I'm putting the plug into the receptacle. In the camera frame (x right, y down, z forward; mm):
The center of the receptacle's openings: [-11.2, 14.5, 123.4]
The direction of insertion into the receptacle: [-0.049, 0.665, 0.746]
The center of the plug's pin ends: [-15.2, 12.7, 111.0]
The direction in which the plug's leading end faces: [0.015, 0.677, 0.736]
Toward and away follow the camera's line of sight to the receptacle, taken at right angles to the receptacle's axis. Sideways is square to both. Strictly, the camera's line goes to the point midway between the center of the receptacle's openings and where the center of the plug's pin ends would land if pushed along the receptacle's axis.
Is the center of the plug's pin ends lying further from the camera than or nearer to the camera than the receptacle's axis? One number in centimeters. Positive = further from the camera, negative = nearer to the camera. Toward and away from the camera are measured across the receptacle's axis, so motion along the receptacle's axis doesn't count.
-0.63
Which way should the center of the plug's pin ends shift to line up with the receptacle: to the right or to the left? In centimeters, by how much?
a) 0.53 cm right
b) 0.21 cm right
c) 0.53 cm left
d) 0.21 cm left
a
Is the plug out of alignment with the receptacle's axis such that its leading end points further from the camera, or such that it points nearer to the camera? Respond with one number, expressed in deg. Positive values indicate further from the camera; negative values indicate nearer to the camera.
-1
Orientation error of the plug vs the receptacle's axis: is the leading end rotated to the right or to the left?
right
